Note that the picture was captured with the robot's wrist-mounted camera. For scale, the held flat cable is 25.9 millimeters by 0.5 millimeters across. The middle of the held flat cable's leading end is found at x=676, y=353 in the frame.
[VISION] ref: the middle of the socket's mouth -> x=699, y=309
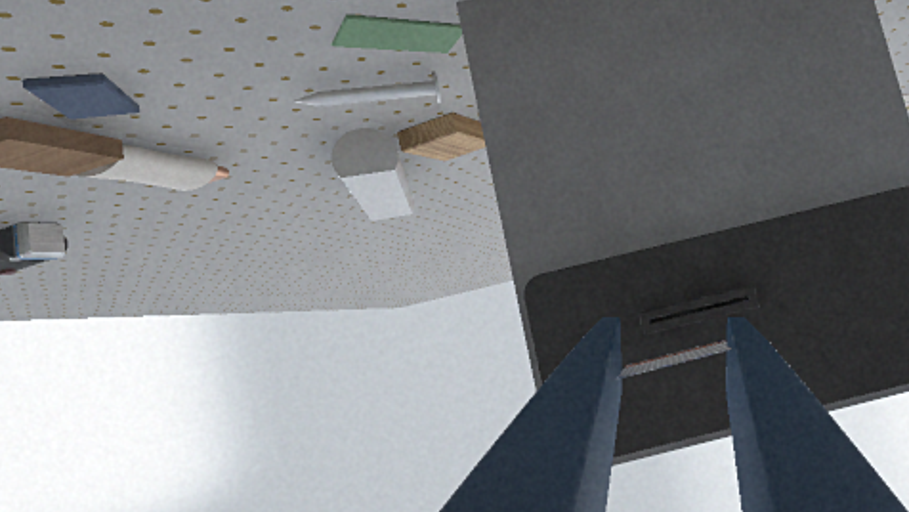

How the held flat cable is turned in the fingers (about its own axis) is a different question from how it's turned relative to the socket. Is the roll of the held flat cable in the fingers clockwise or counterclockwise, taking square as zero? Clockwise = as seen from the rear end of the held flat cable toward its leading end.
counterclockwise
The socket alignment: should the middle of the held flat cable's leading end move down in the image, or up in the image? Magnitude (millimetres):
up, 10.7 mm
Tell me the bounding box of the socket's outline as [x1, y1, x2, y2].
[650, 295, 748, 323]
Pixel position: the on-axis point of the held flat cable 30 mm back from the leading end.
x=679, y=359
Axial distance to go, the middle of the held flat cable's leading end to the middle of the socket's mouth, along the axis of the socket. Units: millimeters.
Hard to tell when looking along the axis: about 2 to 21 mm. A side view would settle it.
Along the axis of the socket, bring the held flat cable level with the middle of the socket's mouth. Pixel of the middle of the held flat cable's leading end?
x=676, y=351
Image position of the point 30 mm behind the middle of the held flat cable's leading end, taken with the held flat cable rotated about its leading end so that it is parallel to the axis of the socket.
x=677, y=363
